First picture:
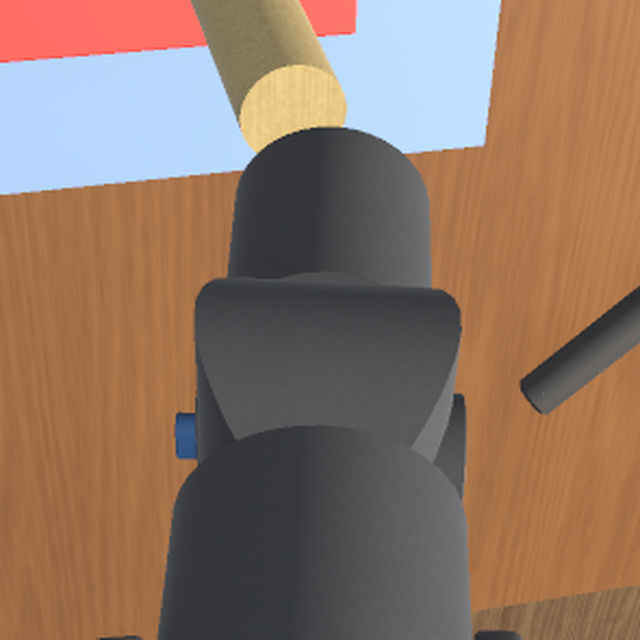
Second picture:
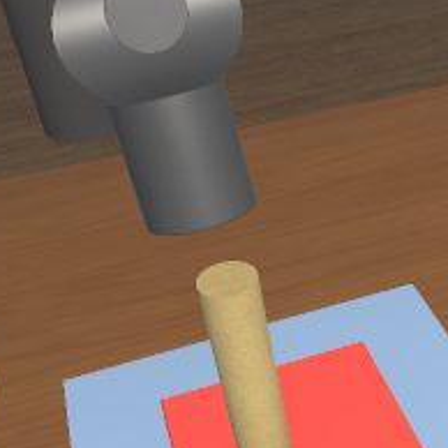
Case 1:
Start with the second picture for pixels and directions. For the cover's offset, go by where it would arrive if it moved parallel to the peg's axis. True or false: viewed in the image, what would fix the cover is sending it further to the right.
True
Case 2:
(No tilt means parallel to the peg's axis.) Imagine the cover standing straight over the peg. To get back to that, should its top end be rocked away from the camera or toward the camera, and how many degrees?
Toward the camera, 15 degrees.
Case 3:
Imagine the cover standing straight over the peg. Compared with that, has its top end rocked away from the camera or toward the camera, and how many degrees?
Away from the camera, 15 degrees.
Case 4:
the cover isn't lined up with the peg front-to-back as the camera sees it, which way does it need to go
back, away from the camera
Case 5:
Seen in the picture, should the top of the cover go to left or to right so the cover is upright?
right
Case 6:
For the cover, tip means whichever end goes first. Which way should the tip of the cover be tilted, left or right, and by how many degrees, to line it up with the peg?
Left, 4 degrees
